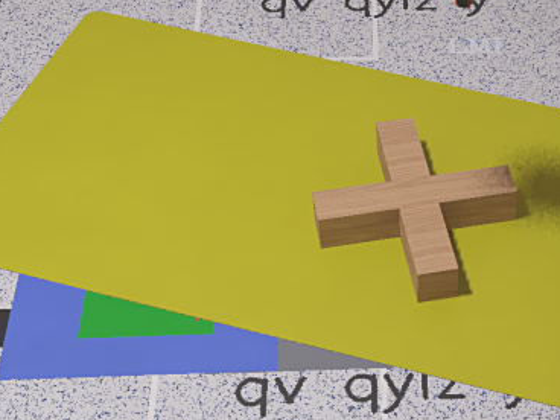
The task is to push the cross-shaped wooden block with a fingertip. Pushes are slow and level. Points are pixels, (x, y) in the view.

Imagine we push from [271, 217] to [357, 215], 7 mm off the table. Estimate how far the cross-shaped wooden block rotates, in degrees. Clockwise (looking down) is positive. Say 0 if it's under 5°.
0
